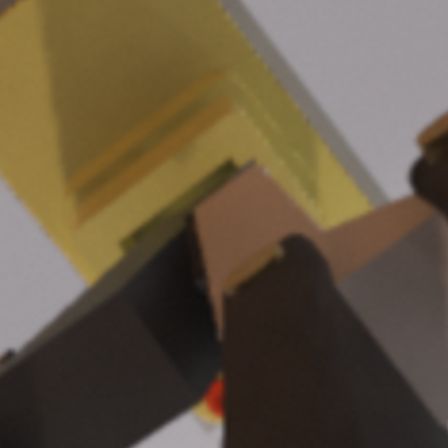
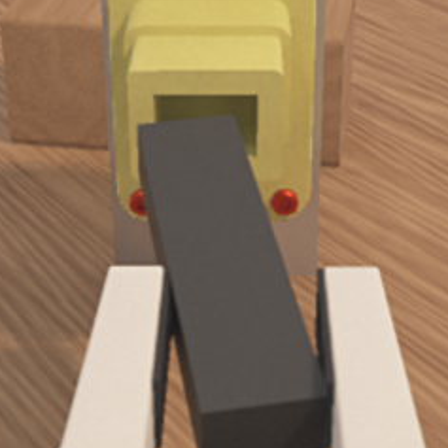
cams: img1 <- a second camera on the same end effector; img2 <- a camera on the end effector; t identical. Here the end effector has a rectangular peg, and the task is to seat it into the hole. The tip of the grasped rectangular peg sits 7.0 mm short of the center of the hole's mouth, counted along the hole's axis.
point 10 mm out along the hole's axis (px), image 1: (207, 257)
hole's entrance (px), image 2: (206, 126)
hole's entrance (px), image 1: (203, 238)
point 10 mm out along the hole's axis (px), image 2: (204, 152)
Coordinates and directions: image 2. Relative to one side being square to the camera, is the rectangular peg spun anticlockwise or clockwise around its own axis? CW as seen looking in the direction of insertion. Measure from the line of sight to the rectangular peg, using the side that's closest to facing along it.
clockwise
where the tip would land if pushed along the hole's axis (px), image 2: (187, 128)
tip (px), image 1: (225, 233)
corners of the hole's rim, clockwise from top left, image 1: (116, 243), (230, 156), (290, 234), (176, 318)
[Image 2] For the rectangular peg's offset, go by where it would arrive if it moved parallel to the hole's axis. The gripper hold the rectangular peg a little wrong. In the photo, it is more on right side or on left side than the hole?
Left side
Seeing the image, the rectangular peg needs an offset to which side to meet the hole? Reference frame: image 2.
The right
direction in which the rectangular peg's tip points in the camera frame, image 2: [-0.20, -0.57, 0.80]
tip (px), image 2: (185, 146)
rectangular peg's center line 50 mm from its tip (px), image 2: (241, 348)
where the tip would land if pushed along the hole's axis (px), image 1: (222, 221)
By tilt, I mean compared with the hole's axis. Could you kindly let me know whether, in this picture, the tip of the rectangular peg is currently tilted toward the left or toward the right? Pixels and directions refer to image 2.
The tip is tilted toward the left.
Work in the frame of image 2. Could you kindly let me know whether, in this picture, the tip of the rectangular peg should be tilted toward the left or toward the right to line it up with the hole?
The tip should be tilted toward the right.
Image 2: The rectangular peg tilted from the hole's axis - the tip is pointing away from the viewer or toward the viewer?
toward
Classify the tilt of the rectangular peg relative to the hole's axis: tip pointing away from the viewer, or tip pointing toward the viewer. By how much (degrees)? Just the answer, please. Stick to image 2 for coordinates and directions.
toward, 8 deg
